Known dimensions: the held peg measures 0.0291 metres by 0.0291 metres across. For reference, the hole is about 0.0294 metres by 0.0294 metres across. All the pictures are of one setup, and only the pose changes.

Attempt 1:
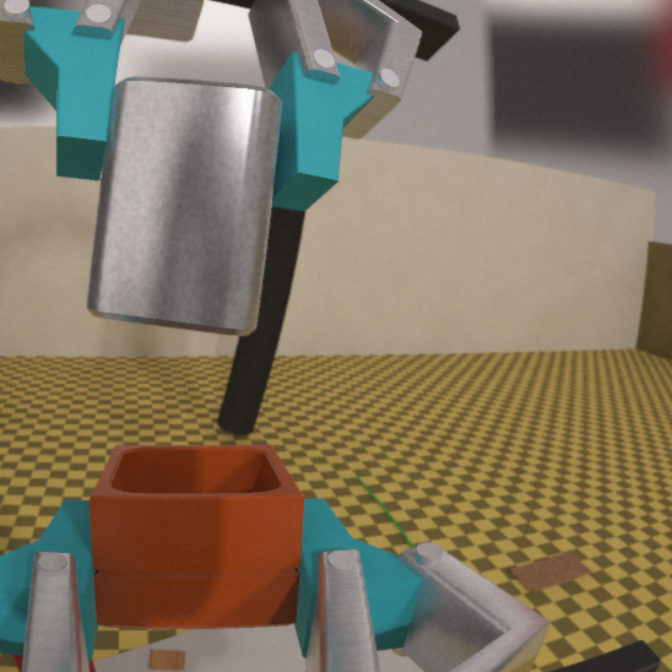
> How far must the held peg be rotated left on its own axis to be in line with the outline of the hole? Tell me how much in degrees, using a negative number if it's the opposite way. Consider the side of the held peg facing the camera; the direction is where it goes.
-7
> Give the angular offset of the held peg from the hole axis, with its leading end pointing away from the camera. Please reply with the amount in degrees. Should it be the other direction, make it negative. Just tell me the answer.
4
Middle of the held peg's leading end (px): (176, 320)

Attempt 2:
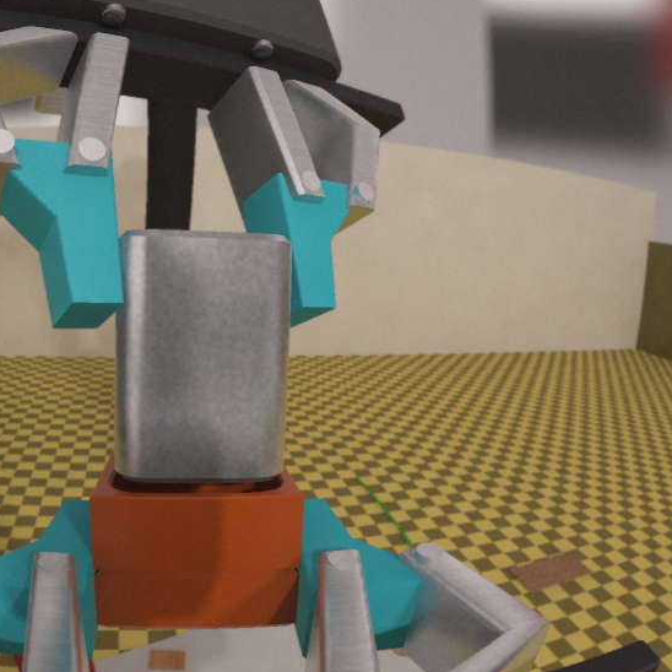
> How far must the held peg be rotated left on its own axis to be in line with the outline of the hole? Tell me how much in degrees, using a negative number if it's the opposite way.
4
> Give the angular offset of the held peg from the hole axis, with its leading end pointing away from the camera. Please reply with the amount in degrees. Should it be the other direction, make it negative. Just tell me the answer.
1
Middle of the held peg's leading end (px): (195, 459)

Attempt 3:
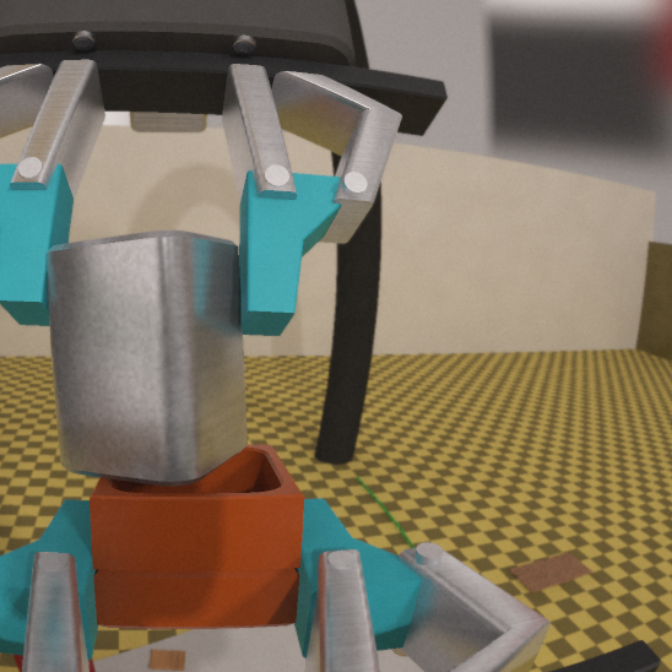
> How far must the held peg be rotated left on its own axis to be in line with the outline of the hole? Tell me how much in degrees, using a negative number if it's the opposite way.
-27
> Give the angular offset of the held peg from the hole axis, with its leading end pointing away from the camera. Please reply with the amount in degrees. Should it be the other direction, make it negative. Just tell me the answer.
0
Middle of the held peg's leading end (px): (157, 459)

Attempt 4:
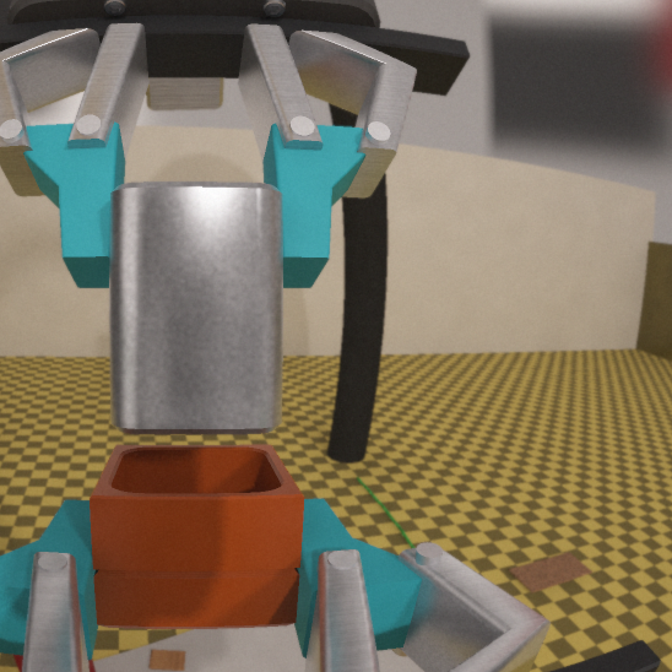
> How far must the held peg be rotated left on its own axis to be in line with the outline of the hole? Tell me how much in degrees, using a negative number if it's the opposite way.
0
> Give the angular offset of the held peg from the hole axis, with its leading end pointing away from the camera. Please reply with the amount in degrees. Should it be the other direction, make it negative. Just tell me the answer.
0
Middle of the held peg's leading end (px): (195, 418)

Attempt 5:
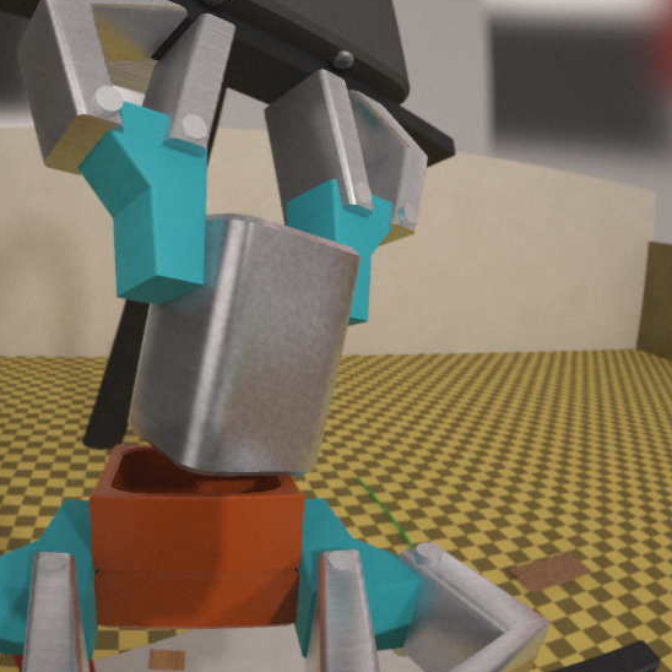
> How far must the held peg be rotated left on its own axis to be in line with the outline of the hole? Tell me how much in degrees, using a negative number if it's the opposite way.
28
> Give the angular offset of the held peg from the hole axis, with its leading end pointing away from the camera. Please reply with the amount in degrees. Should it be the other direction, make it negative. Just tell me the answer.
1
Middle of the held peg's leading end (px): (218, 450)

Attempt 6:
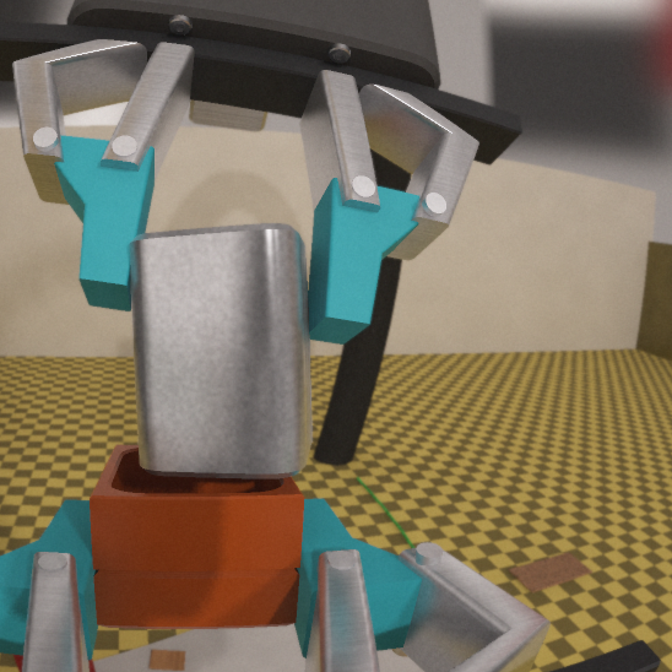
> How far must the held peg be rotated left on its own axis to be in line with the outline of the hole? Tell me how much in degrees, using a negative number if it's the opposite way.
-16
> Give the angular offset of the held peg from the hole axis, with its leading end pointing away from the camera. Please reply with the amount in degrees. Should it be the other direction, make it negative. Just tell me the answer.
-1
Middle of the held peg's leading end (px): (231, 457)

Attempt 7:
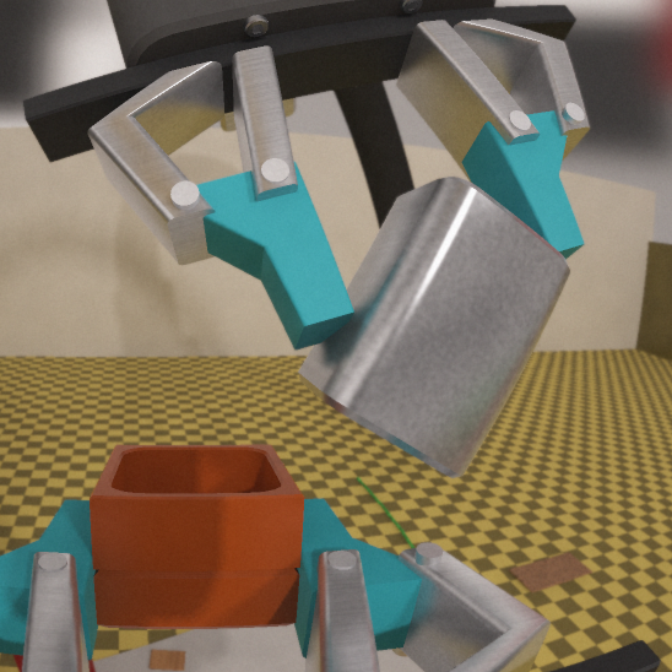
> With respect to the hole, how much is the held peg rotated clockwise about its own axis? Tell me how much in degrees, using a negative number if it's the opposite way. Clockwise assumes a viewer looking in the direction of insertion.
1
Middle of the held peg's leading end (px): (372, 427)

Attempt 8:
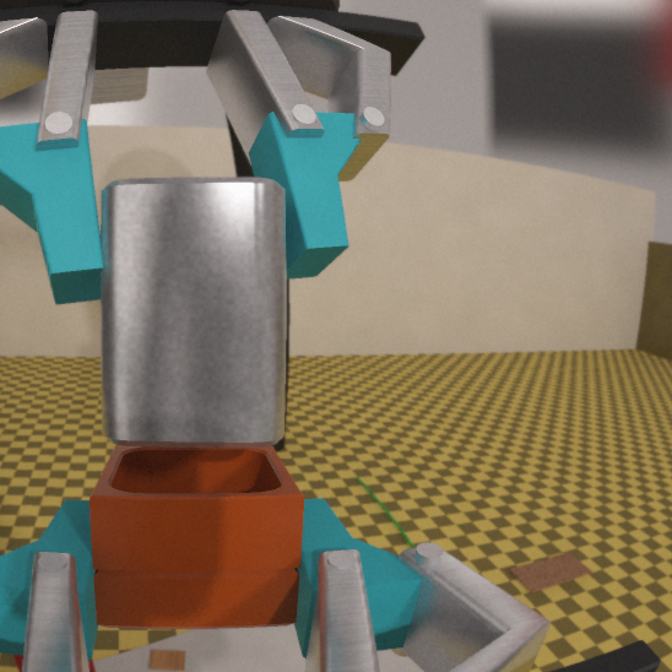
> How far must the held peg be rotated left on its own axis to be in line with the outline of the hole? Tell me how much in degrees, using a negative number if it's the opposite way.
-4
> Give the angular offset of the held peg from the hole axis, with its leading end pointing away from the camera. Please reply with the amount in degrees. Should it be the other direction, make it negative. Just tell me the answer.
0
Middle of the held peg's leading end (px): (195, 428)
